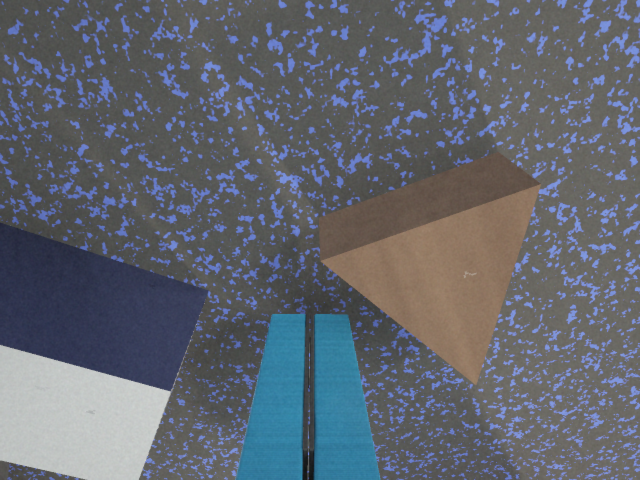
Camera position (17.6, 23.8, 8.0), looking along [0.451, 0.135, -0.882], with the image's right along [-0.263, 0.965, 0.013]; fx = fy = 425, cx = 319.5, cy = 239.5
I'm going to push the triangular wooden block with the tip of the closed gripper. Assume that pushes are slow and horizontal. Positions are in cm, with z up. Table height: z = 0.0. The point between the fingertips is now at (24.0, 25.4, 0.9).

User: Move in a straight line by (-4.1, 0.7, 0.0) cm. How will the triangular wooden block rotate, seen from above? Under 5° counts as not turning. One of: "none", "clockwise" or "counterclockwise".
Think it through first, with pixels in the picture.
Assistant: The push goes from (309, 349) to (404, 188).
In the picture, it goes mostly up.
The center of mass is at (432, 260).
The push's line passes left of the center of mass.
Pushing up, left of the center of mass, turns it clockwise.
Answer: clockwise
